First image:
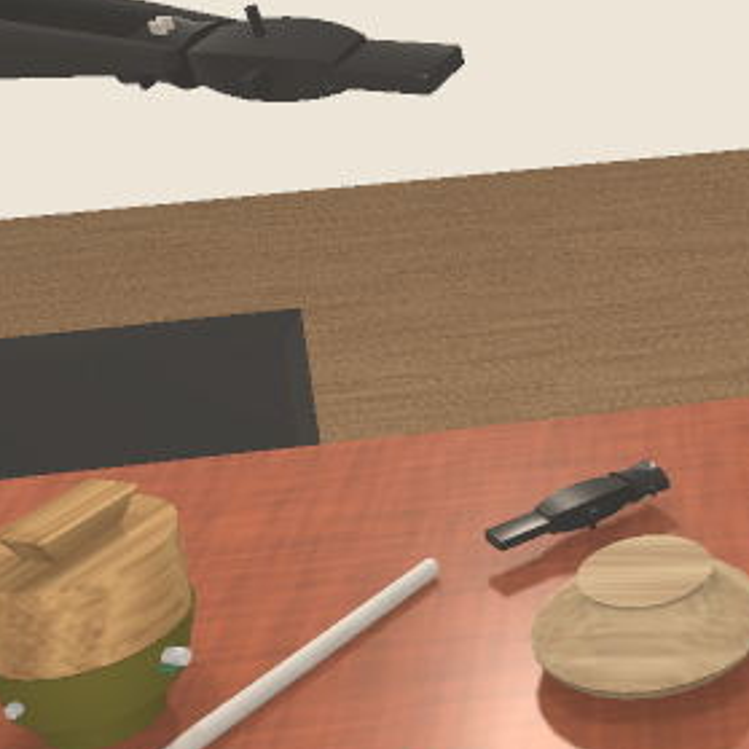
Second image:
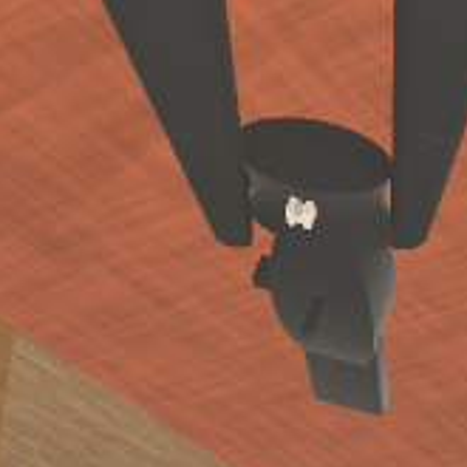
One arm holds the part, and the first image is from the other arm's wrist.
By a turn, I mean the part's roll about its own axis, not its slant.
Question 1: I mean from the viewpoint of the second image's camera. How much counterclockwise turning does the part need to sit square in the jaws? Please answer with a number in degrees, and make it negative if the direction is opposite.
17

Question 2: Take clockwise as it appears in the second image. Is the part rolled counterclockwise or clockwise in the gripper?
clockwise

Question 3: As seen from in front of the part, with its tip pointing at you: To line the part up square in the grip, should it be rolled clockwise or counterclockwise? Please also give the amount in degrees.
17 degrees clockwise
